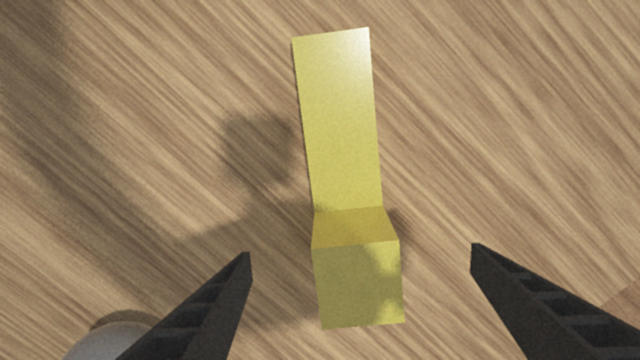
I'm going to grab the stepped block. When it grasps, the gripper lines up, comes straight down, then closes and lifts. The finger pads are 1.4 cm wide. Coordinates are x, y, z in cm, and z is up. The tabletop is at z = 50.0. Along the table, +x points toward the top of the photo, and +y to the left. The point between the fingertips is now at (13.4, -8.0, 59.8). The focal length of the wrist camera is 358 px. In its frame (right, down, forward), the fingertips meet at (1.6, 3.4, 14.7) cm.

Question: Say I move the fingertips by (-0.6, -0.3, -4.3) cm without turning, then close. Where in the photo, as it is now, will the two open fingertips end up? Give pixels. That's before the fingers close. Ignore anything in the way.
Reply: (273, 237) and (442, 231)

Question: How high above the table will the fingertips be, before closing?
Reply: 5.5 cm

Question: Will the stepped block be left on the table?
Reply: No.
